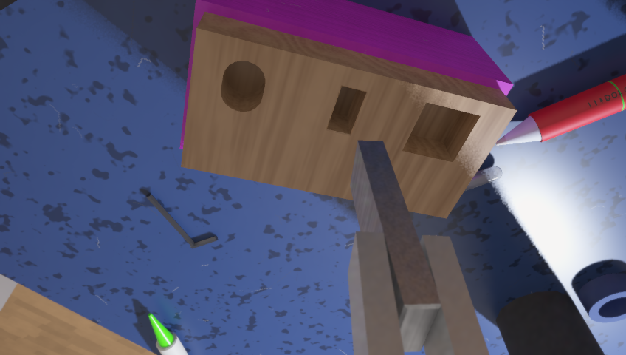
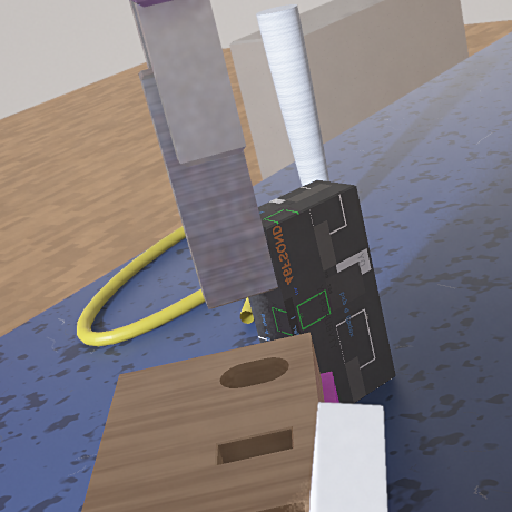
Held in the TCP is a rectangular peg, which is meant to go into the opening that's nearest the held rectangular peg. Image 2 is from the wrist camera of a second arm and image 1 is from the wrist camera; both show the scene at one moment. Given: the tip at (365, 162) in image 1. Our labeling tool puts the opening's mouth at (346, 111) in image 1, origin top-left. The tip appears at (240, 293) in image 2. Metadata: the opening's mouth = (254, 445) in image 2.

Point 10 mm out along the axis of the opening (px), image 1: (349, 127)
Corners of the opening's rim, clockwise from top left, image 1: (342, 86), (366, 92), (350, 134), (326, 129)
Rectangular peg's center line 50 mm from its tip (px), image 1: (413, 330)
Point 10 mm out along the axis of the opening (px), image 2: (243, 408)
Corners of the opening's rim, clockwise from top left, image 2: (217, 443), (290, 427), (292, 447), (216, 464)
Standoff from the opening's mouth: 37.1 mm
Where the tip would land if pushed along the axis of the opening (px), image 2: (280, 439)
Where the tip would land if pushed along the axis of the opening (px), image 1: (351, 96)

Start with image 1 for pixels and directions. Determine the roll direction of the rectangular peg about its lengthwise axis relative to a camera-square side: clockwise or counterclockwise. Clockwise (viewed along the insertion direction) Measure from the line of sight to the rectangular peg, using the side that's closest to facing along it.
Clockwise

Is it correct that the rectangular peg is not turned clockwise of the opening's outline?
Yes

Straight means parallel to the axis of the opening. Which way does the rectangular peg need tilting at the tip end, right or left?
Right

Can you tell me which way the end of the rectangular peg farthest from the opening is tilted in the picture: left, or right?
Right

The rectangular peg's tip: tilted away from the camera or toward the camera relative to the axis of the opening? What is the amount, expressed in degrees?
Toward, 1°

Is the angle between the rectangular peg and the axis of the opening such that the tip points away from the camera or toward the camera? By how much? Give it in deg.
Toward, 1°

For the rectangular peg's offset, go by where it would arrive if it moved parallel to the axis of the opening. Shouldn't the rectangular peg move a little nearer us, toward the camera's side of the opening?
No

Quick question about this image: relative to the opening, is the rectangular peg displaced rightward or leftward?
It's displaced rightward.

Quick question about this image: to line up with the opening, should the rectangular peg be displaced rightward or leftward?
It should be displaced leftward.
